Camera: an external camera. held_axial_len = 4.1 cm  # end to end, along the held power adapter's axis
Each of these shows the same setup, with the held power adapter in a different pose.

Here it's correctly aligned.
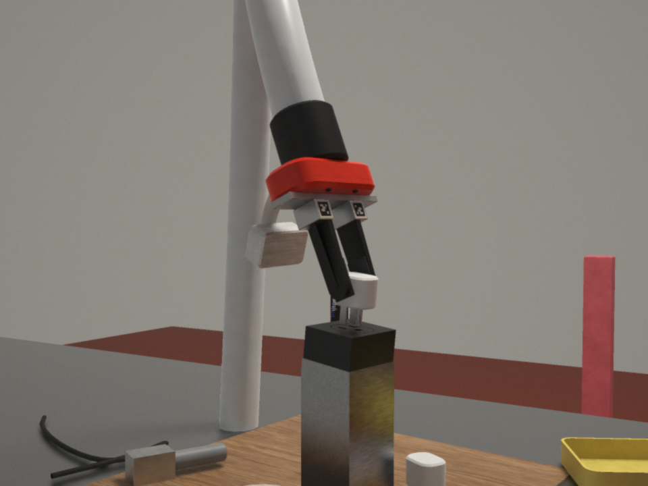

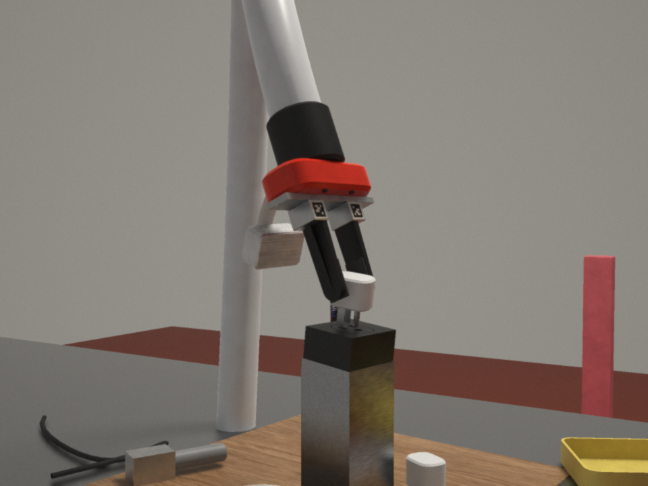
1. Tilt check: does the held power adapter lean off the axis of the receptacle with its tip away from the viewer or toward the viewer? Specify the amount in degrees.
Away, 5°
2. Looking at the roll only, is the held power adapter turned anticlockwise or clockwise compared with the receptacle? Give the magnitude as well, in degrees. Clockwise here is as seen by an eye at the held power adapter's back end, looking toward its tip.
Anticlockwise, 17°
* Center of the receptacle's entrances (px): x=352, y=328
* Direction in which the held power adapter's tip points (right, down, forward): [-0.09, 0.98, 0.20]

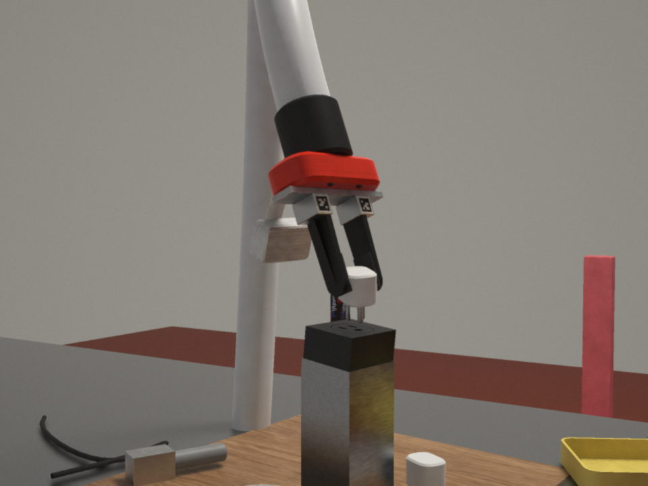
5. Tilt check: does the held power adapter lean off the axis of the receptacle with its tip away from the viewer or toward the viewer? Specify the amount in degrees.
Away, 7°
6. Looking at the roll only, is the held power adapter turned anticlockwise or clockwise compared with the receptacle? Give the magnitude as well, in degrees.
Clockwise, 30°
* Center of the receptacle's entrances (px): x=352, y=328
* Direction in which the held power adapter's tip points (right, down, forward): [0.02, 0.98, 0.22]

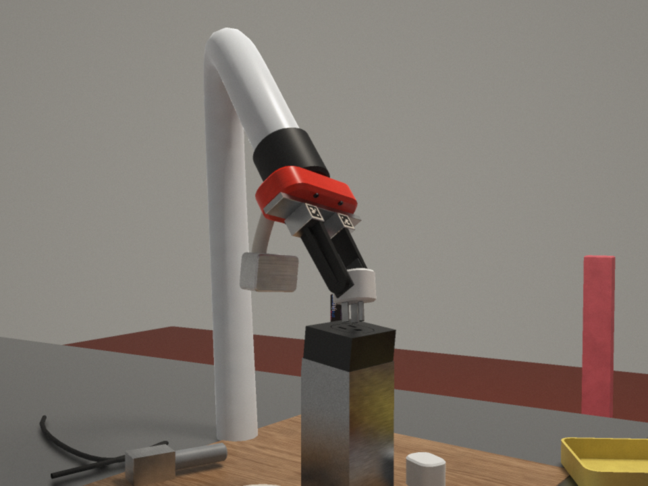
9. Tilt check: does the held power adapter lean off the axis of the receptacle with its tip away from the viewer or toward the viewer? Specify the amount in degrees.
Toward, 18°
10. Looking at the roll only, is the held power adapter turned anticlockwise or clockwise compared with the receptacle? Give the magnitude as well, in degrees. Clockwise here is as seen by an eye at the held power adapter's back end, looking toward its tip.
Anticlockwise, 3°
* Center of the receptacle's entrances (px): x=352, y=328
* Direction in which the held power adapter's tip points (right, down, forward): [0.04, 0.98, -0.20]

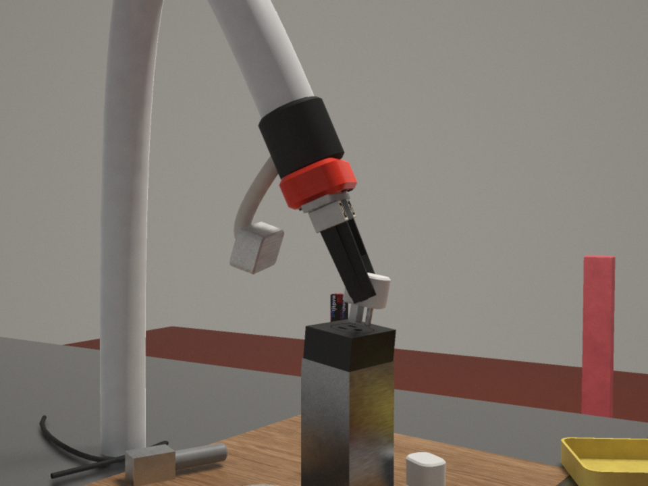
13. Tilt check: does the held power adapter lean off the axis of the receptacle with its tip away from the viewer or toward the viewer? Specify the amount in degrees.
Toward, 3°
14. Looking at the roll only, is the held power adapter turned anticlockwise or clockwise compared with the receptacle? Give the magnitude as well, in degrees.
Anticlockwise, 15°
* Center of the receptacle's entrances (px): x=352, y=328
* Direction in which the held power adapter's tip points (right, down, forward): [-0.17, 0.98, 0.06]
